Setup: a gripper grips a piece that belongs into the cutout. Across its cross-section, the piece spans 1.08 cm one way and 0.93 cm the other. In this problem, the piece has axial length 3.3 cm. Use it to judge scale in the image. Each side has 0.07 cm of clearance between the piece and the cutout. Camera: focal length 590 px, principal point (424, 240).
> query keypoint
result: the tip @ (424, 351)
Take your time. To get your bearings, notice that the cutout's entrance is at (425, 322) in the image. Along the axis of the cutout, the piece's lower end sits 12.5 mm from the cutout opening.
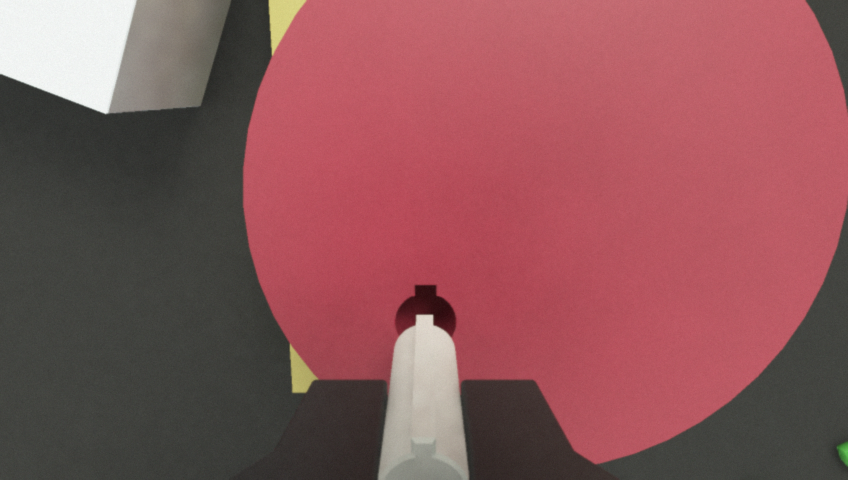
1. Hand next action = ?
It's lined up and straight, so guide it straight in.
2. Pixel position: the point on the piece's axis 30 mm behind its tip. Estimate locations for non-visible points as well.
(423, 477)
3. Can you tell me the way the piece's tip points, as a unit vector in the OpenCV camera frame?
[0.00, -0.25, 0.97]
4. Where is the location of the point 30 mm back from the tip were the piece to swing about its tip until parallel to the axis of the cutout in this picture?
(423, 477)
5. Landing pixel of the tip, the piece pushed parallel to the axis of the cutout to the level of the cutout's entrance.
(424, 320)
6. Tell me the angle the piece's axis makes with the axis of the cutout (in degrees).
0°
